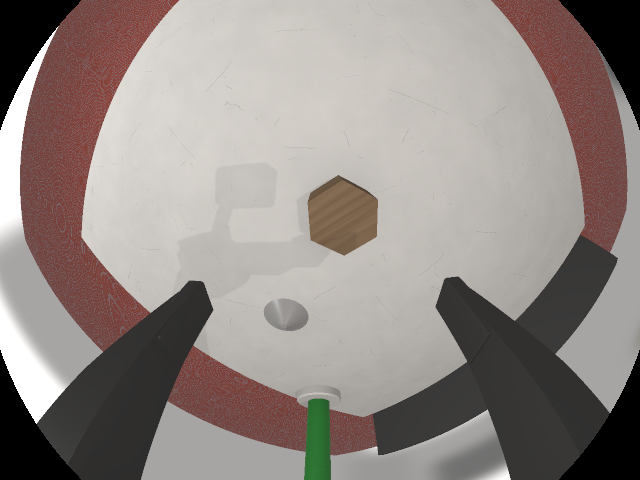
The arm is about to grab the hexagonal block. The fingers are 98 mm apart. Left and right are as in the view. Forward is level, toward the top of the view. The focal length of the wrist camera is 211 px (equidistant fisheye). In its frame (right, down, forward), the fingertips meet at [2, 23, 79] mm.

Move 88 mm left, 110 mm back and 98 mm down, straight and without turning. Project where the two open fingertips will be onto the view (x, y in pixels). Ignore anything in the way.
[206, 313] and [286, 320]

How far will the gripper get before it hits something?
All the way

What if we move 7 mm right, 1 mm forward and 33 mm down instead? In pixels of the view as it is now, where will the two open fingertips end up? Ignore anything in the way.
[246, 259] and [424, 256]

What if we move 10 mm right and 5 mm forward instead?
[226, 289] and [460, 282]

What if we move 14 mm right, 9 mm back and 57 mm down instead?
[269, 255] and [415, 252]

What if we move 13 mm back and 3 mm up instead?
[215, 322] and [432, 319]
